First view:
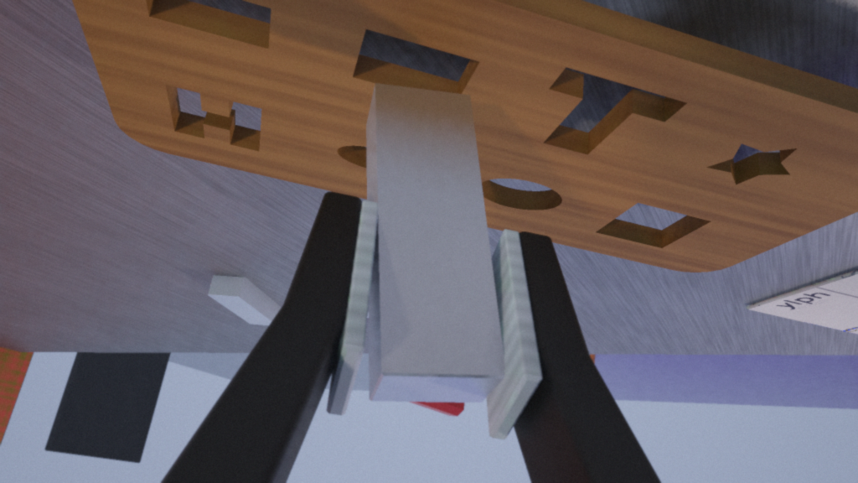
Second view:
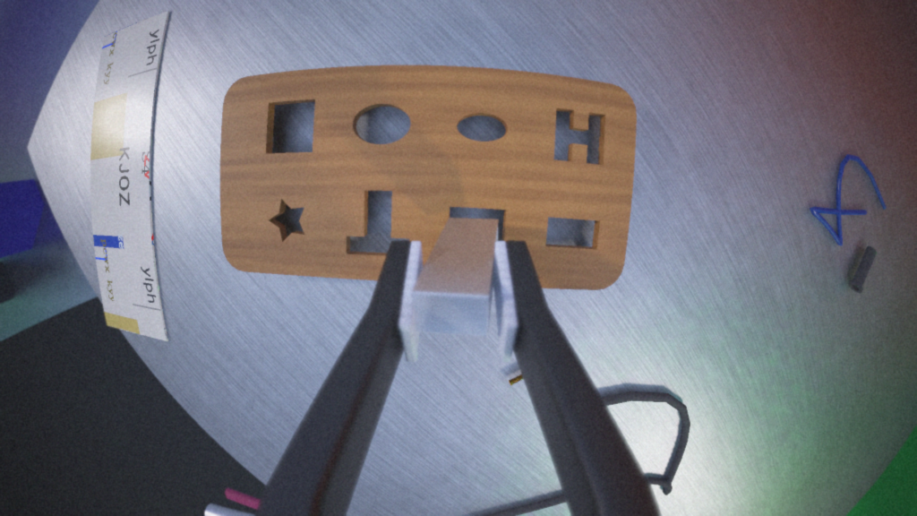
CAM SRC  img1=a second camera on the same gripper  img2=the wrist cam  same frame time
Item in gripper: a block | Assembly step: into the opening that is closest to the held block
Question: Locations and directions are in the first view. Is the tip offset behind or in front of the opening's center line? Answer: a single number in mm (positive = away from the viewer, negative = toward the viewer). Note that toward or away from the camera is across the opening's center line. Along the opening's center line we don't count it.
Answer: -0.4

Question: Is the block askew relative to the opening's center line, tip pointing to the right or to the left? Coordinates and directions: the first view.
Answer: Left

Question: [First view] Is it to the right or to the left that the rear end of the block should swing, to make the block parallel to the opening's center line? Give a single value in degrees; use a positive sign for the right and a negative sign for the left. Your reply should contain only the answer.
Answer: -9

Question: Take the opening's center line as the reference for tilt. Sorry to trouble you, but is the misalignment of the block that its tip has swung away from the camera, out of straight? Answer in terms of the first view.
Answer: Yes

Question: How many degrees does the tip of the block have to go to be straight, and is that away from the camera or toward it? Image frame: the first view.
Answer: 11°, toward the camera

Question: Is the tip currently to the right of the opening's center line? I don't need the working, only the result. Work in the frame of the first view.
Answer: Yes

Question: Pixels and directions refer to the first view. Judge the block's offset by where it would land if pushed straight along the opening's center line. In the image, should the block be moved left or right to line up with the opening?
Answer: Left

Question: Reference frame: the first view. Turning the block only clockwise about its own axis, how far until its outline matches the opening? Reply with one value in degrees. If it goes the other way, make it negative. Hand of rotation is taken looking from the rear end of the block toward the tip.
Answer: 3
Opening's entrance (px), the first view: (413, 69)
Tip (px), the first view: (417, 109)
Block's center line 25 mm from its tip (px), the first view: (425, 229)
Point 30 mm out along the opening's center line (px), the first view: (389, 221)
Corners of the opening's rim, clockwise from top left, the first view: (365, 28), (480, 61), (455, 105), (352, 77)
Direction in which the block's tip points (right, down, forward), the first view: [-0.06, -0.85, 0.53]
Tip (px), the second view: (473, 232)
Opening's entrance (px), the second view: (476, 227)
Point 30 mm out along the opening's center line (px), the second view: (482, 242)
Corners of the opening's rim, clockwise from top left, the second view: (449, 206), (506, 209), (503, 248), (447, 245)
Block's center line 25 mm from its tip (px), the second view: (464, 264)
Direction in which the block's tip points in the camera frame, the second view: [0.14, -0.41, 0.90]
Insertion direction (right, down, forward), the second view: [0.00, -0.21, 0.98]
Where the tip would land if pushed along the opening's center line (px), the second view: (472, 229)
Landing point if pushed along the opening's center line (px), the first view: (423, 70)
